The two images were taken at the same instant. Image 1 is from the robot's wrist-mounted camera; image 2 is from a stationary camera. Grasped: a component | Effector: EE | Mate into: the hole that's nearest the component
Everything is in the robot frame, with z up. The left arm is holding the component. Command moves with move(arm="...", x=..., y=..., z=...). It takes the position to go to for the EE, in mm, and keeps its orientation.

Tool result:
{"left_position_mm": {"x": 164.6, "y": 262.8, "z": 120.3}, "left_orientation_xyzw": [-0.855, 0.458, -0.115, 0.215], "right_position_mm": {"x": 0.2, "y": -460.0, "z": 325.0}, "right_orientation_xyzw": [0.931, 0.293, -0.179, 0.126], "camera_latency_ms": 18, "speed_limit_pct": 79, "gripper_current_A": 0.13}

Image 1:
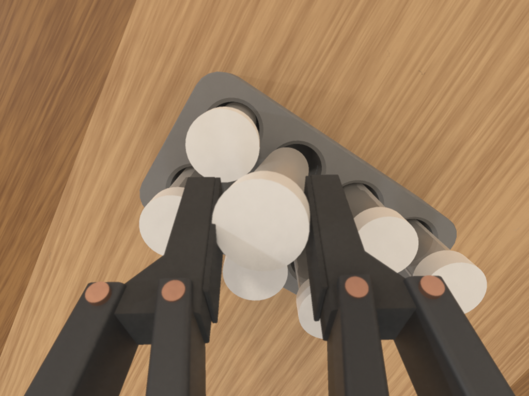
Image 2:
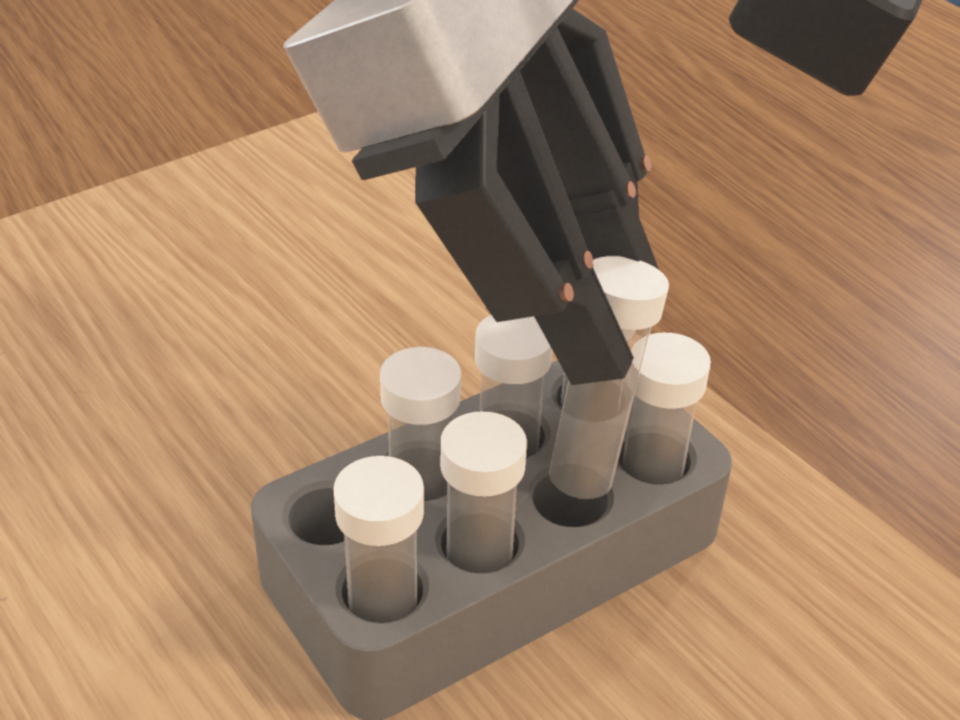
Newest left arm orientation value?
[-0.855, 0.458, -0.115, 0.215]
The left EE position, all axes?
{"x": 164.6, "y": 262.8, "z": 120.3}
